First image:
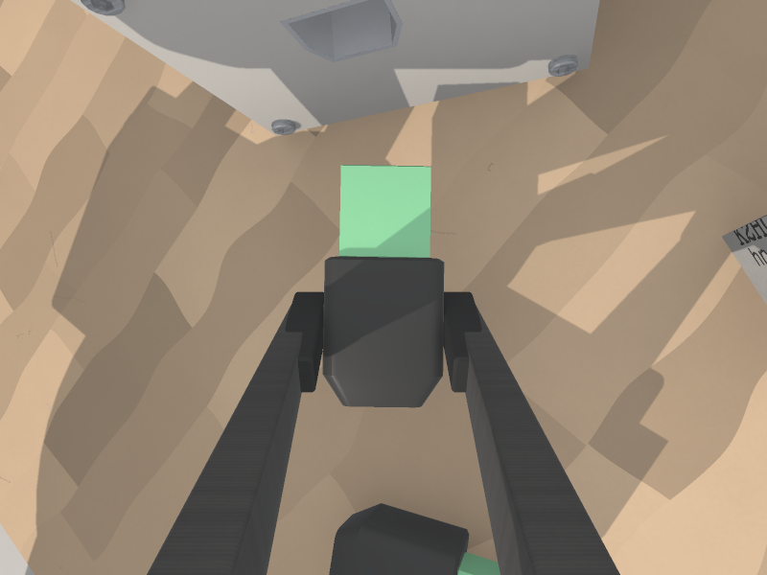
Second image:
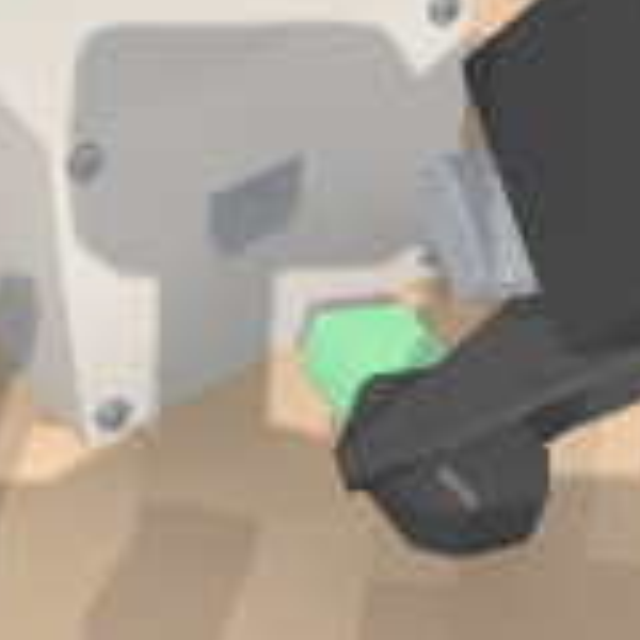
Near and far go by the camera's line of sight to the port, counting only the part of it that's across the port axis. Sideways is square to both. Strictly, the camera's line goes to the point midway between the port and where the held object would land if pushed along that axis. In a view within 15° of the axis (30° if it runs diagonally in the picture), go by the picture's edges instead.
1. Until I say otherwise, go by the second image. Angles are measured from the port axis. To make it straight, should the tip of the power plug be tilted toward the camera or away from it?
The tip should be tilted 2° toward the camera.

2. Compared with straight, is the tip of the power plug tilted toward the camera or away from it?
The tip is tilted 2° away from the camera.

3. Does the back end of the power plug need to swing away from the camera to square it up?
Yes

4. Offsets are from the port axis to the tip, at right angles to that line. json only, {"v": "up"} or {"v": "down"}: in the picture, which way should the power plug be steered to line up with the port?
{"v": "up"}

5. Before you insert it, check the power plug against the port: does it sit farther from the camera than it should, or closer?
Farther

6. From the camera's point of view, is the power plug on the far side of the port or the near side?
The far side

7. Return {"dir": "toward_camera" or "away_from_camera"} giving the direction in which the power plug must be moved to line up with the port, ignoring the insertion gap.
{"dir": "toward_camera"}

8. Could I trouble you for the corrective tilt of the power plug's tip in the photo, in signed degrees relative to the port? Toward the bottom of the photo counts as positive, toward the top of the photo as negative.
+5°

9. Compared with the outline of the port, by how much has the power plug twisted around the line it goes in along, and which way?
Clockwise, 19°.

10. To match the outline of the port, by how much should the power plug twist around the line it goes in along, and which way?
Anticlockwise, 19°.

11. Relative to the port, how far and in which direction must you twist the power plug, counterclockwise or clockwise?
Twist it 19° counterclockwise.
